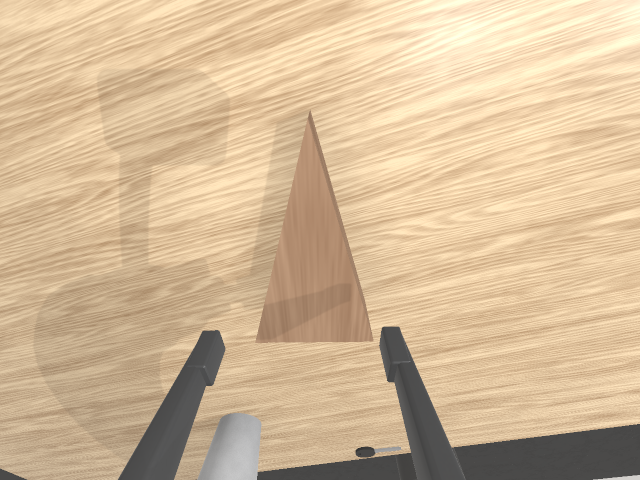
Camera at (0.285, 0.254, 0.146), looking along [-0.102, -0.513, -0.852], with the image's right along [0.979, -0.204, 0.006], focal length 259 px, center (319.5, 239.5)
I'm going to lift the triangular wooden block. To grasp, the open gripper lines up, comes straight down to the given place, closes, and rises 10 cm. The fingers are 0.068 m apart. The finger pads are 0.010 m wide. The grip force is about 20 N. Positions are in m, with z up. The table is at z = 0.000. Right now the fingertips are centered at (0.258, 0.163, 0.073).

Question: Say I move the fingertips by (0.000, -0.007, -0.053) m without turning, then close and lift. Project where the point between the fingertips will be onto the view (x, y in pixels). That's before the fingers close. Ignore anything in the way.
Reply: (309, 272)

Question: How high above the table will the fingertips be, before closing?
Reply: 0.020 m

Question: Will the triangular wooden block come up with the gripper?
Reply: Yes.

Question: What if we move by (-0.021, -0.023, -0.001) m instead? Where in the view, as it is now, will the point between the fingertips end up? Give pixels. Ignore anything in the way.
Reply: (271, 371)

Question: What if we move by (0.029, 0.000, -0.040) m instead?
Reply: (356, 269)

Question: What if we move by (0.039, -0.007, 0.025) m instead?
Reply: (410, 395)

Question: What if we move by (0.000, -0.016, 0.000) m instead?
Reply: (309, 360)

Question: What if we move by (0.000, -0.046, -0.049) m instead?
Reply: (321, 321)

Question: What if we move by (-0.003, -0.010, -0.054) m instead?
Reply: (305, 277)

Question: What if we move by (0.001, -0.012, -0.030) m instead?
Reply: (312, 305)

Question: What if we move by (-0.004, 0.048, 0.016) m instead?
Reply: (244, 280)
